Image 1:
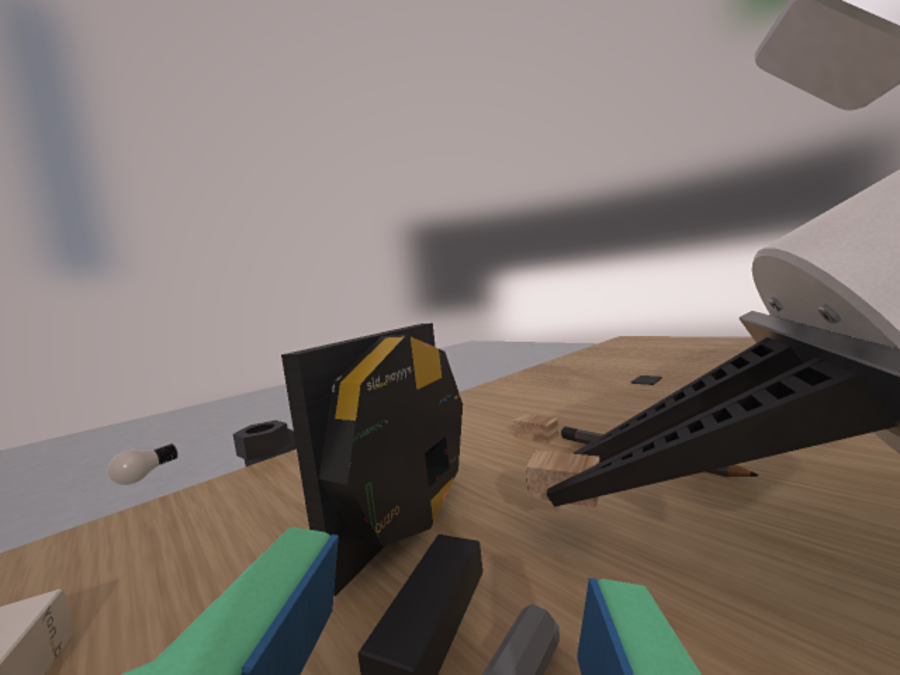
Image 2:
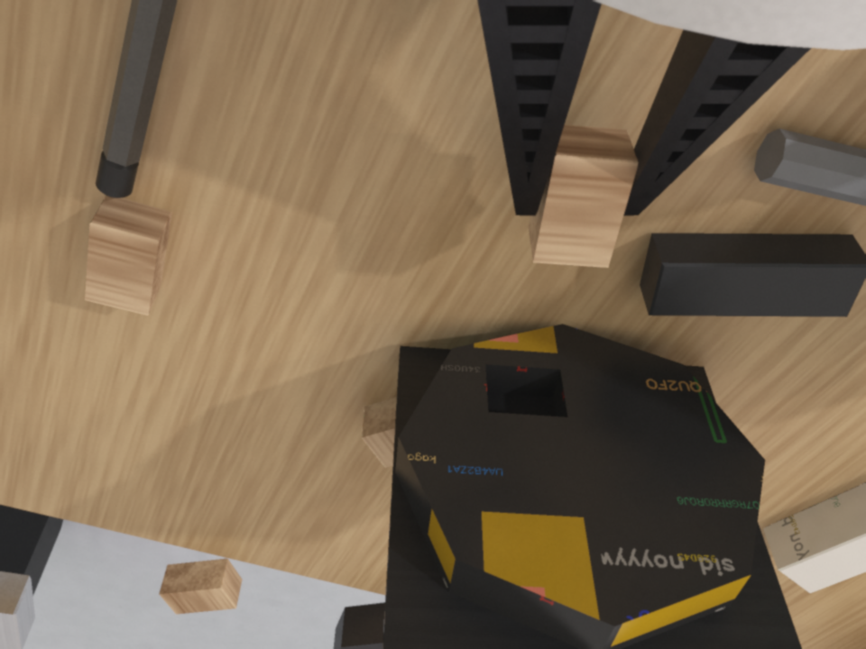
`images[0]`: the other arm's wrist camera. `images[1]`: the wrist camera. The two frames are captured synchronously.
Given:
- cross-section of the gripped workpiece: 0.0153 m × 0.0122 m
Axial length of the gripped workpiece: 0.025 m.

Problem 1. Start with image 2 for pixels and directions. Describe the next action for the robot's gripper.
It's lined up and straight, so push it straight in.
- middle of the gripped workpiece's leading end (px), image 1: [532, 472]
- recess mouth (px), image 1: [437, 461]
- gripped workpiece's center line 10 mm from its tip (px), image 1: [557, 475]
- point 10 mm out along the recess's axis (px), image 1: [457, 463]
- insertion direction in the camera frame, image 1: [-0.88, 0.04, 0.48]
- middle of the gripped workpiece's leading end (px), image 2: [566, 247]
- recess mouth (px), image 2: [525, 390]
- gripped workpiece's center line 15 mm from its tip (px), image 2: [581, 185]
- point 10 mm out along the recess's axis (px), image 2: [532, 361]
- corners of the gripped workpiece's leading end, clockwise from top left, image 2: [528, 228], [599, 233], [608, 268], [532, 263]
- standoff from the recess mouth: 44.4 mm
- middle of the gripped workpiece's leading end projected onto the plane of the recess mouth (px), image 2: [530, 393]
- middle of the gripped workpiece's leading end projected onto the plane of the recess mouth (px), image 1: [436, 460]
